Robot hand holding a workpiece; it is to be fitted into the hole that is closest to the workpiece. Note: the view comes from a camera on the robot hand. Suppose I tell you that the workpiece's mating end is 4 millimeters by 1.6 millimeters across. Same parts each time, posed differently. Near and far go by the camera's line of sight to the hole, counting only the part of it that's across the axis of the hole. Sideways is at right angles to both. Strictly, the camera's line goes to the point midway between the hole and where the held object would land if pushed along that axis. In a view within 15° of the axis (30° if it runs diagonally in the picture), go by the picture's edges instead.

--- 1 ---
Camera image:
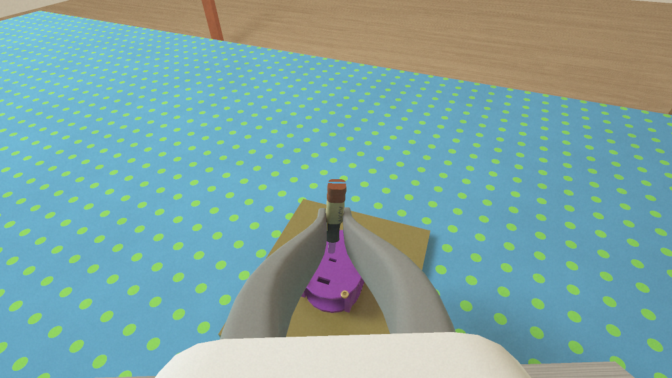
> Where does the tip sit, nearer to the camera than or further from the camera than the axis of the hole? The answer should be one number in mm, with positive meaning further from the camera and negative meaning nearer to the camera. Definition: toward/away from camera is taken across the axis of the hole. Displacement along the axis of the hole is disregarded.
-3.0
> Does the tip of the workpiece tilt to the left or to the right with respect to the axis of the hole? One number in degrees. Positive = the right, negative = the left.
-4.1
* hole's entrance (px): x=332, y=259
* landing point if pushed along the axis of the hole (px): x=331, y=264
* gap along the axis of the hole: 10.7 mm

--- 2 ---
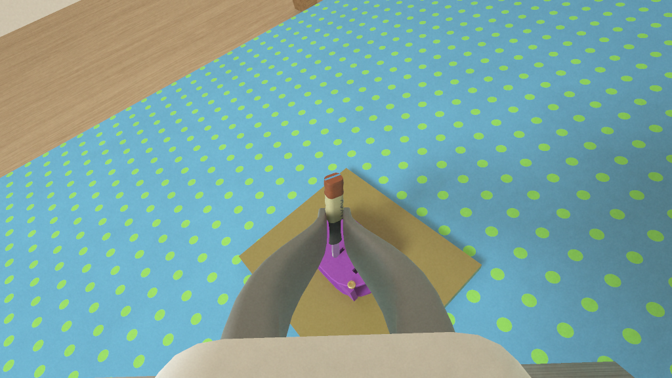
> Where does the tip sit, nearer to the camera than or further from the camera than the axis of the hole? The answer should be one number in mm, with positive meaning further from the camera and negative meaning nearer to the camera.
-2.6
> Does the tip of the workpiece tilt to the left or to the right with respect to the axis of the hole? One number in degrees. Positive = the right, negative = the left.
-13.9
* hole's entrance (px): x=340, y=250
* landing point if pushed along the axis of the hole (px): x=336, y=257
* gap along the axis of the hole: 0.4 mm

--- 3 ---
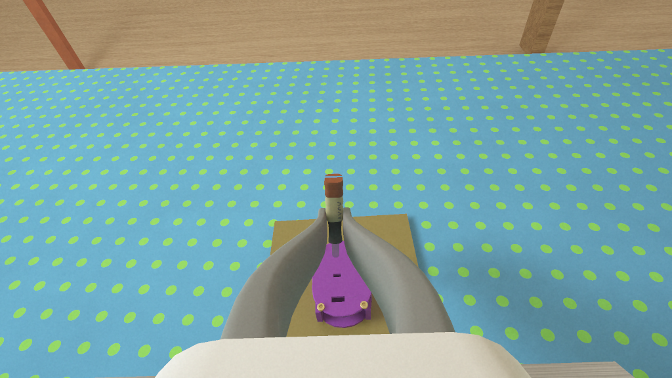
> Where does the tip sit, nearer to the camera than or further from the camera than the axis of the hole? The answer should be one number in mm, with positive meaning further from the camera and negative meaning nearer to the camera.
2.7
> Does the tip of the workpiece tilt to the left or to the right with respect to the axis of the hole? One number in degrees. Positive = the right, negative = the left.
-3.3
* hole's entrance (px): x=337, y=275
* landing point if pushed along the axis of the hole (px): x=337, y=271
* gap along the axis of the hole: 15.4 mm
